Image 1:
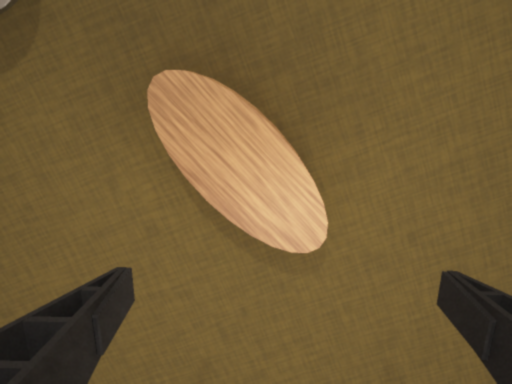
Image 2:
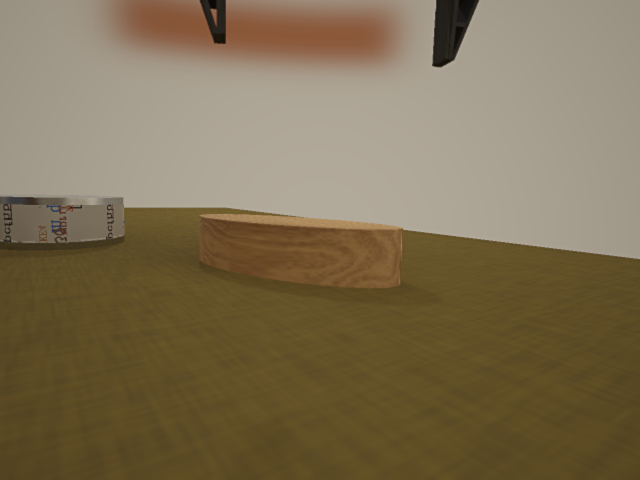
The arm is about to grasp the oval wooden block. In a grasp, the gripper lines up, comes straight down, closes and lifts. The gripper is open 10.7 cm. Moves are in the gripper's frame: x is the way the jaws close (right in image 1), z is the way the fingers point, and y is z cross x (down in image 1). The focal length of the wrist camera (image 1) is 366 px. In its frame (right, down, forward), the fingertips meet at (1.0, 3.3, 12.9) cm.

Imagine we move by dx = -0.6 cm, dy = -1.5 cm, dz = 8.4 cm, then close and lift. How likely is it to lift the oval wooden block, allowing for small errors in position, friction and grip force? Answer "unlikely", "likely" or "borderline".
borderline

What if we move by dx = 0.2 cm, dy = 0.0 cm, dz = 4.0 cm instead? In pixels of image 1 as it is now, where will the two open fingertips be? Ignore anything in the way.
(167, 238) and (401, 240)

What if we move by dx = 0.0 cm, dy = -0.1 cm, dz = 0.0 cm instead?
(133, 280) and (439, 284)
